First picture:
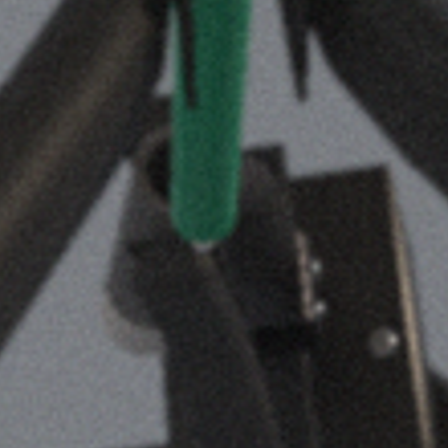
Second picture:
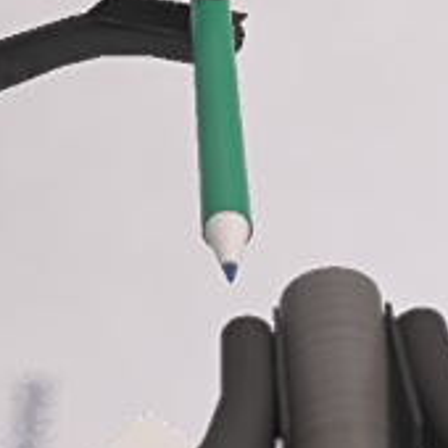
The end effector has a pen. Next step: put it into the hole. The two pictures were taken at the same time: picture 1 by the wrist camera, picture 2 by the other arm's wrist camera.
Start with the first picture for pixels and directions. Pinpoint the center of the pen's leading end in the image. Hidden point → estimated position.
(201, 250)
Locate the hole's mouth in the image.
(186, 170)
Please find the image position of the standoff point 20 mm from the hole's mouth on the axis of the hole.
(207, 99)
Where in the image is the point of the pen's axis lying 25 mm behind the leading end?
(205, 170)
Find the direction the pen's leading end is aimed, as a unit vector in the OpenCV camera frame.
[0.05, 0.46, 0.89]
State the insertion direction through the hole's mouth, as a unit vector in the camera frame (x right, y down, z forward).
[-0.07, 0.49, 0.87]
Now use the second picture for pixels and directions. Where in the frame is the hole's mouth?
(329, 302)
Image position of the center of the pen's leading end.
(230, 280)
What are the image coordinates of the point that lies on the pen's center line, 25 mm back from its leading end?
(223, 180)
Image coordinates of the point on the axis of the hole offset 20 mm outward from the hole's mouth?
(319, 204)
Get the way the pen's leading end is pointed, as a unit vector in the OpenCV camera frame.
[0.06, 0.69, -0.72]
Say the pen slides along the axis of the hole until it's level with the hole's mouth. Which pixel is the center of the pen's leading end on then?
(231, 305)
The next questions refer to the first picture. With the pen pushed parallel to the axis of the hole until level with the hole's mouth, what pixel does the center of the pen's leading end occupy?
(196, 265)
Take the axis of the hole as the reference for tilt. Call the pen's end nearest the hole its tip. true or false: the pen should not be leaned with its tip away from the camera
true
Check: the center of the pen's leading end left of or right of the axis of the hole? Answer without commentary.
Right
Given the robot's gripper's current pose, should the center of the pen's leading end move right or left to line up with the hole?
Left
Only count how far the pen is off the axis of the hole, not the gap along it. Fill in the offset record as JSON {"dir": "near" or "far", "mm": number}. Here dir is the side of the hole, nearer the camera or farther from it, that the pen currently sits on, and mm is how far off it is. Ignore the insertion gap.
{"dir": "near", "mm": 12.3}
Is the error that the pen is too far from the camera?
No
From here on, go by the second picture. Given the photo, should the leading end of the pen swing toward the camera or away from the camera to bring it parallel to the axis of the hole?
Away
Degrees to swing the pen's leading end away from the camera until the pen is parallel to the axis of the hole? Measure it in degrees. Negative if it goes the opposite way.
7
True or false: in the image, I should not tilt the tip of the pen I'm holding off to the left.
False
